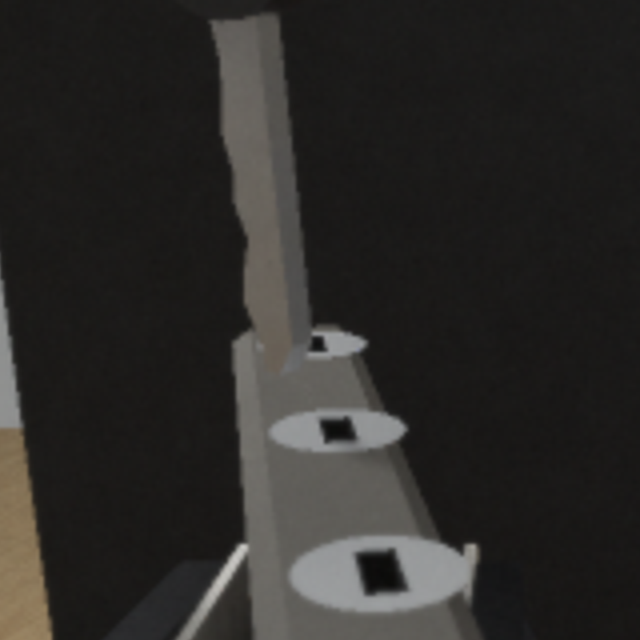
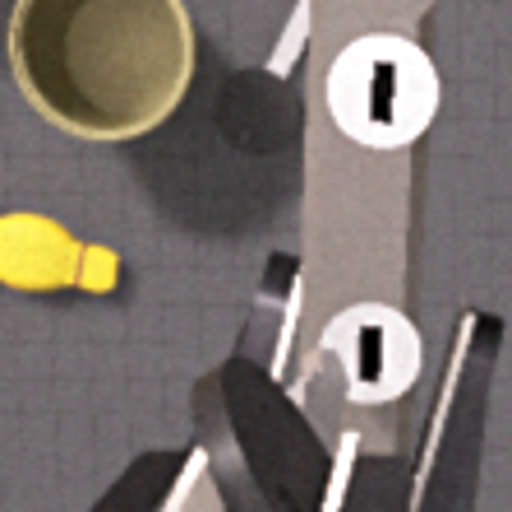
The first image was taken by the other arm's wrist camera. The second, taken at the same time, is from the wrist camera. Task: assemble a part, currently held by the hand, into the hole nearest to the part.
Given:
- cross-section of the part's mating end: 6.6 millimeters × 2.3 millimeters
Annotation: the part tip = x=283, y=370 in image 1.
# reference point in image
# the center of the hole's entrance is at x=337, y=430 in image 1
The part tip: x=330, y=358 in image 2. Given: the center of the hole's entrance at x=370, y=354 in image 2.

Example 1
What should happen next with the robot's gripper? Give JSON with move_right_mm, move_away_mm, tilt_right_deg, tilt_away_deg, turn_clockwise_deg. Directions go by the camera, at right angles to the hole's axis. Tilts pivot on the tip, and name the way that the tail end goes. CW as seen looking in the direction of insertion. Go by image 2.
{"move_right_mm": 4.7, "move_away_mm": 0.6, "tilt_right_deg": 3, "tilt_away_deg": 0, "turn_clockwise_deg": 34}
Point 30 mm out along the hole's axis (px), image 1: x=324, y=91
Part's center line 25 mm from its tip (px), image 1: x=249, y=81
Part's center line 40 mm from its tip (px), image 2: x=288, y=476
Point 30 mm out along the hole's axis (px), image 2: x=366, y=433
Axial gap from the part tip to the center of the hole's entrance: 5.8 mm
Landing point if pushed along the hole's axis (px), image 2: x=332, y=345
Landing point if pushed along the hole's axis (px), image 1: x=286, y=429

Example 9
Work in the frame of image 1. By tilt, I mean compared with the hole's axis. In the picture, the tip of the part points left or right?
right

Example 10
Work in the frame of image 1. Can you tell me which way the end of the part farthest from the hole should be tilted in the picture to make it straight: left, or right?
Right
